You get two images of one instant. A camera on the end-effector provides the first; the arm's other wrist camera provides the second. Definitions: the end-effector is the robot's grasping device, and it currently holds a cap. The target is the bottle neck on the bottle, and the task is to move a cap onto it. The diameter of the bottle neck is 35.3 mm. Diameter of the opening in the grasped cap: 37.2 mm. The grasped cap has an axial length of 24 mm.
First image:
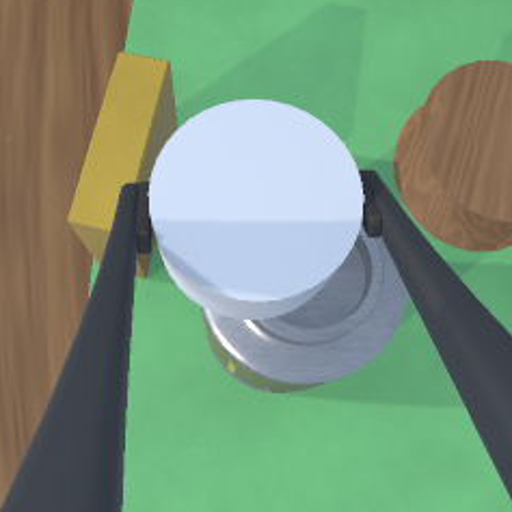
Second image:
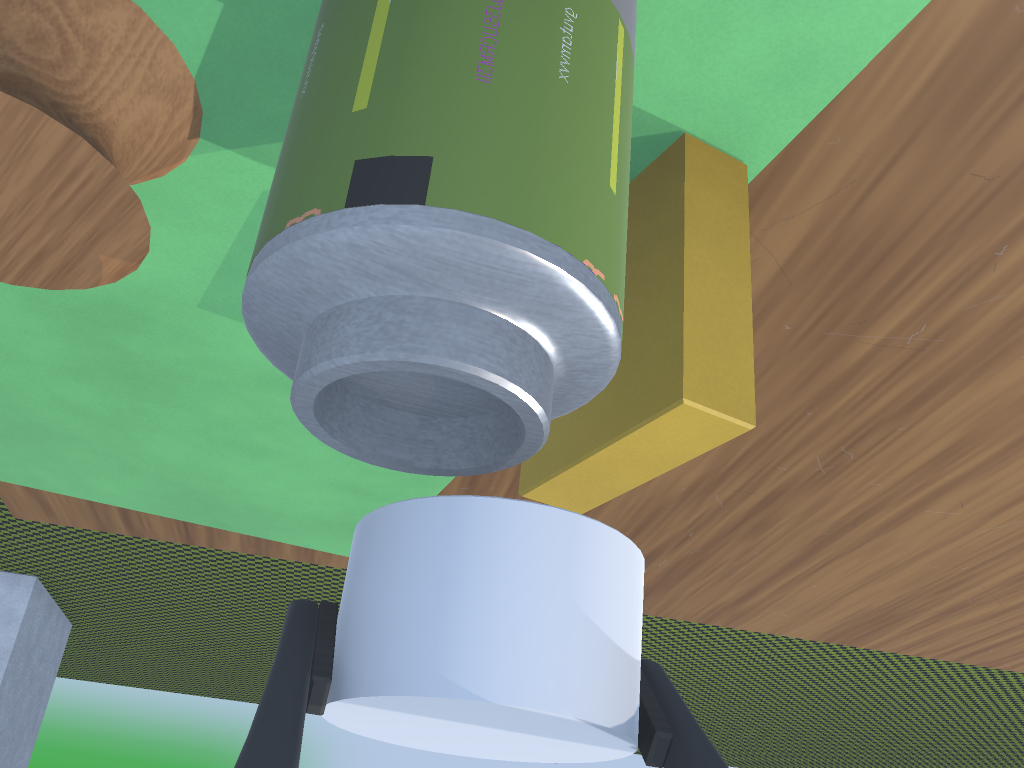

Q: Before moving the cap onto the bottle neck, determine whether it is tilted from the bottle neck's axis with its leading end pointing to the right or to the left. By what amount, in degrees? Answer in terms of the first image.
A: 1° left
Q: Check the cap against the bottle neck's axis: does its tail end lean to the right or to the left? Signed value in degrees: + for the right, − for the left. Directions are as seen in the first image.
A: 1
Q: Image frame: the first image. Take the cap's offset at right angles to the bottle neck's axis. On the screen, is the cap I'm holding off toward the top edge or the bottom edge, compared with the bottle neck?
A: top
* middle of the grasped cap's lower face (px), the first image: x=250, y=230
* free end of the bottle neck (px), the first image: x=311, y=268
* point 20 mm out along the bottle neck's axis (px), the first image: x=324, y=248
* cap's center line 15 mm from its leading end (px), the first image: x=254, y=209
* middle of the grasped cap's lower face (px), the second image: x=498, y=552
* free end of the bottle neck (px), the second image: x=419, y=424
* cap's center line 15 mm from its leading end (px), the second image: x=486, y=661
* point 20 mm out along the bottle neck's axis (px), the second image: x=397, y=566
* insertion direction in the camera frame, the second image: [0.09, -0.87, 0.49]
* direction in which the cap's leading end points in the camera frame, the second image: [0.10, -0.87, 0.49]
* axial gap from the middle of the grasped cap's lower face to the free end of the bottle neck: 13.3 mm
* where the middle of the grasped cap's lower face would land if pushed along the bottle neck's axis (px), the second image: x=507, y=464
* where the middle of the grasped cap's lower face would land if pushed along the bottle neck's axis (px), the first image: x=247, y=245
